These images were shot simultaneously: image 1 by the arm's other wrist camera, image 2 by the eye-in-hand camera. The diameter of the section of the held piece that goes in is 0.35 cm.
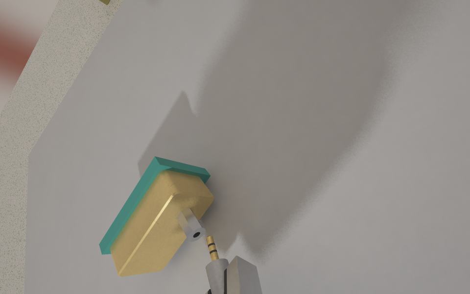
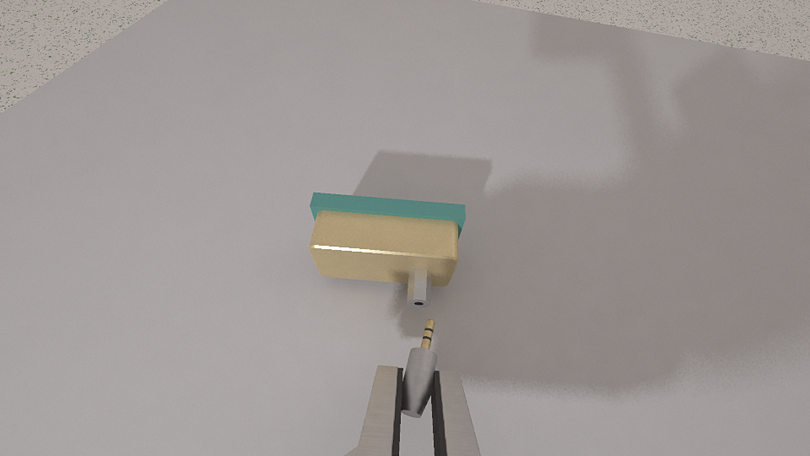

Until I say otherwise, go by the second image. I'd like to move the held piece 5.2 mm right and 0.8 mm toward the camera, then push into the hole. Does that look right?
Not yet. That move goes the wrong way. Tilt the held piece's rear end 10° right and 11° away from the camera, pivoting on its tip. Move the held piece 5.2 mm left and 0.8 mm toward the camera. Then slide it straight in.
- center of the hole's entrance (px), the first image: (196, 234)
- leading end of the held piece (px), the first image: (209, 237)
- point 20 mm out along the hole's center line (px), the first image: (216, 268)
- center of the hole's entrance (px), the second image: (418, 303)
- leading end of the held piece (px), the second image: (430, 320)
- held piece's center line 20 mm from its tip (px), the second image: (420, 369)
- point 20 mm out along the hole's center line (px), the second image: (416, 354)
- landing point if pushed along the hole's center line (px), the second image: (431, 305)
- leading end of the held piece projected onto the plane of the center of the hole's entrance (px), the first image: (202, 227)
